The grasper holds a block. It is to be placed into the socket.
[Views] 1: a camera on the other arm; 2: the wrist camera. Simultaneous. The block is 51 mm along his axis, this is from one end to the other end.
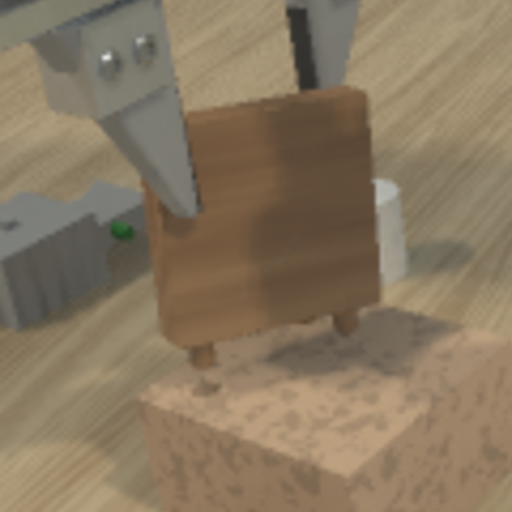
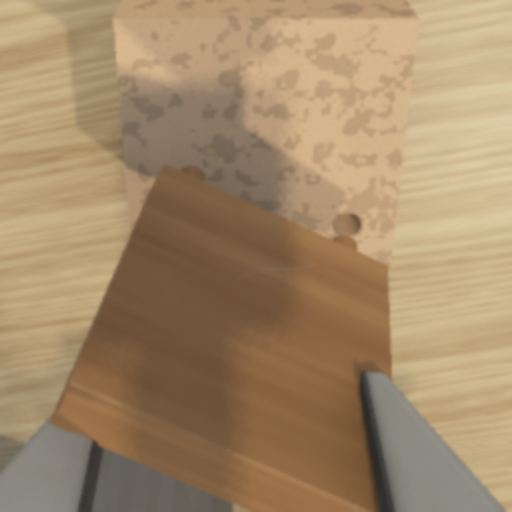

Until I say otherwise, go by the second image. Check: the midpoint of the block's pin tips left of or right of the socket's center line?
right
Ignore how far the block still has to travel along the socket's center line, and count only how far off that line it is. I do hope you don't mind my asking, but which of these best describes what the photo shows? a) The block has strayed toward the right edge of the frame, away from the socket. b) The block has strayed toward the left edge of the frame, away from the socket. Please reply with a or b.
a
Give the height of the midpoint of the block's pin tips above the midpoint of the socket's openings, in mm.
2.6 mm
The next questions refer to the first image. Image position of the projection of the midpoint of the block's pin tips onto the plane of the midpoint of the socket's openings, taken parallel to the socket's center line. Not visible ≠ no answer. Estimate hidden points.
[278, 358]
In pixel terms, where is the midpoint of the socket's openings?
[257, 350]
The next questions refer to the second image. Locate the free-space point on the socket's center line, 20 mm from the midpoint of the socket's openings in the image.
[271, 300]
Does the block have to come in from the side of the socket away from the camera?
No
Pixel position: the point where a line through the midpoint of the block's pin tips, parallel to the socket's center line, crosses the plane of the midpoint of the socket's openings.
[268, 201]
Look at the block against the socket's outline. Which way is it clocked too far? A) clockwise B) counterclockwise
A
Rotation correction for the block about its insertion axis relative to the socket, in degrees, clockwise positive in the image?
-24
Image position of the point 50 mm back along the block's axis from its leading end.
[221, 466]
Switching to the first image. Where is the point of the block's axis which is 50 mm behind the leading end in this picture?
[252, 110]
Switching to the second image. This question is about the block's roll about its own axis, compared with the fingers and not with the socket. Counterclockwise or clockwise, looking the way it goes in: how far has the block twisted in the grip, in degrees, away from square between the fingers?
clockwise, 23 degrees
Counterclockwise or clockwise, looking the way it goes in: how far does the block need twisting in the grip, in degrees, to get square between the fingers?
counterclockwise, 23 degrees
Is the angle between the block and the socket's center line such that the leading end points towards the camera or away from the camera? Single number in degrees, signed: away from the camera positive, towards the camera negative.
-3
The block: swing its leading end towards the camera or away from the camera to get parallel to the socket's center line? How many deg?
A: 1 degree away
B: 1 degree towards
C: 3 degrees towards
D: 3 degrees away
D
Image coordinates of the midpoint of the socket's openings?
[266, 226]
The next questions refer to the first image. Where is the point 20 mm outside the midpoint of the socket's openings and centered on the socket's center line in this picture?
[241, 268]
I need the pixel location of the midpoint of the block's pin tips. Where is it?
[276, 348]
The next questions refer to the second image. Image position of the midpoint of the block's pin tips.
[269, 209]
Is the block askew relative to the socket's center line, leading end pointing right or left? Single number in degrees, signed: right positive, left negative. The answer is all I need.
10
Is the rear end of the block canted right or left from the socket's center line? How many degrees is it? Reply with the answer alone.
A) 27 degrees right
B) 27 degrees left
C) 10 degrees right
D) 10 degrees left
D
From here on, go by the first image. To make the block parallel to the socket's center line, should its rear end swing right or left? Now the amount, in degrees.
left, 4 degrees
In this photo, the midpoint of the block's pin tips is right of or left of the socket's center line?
right
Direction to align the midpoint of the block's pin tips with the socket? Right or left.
left
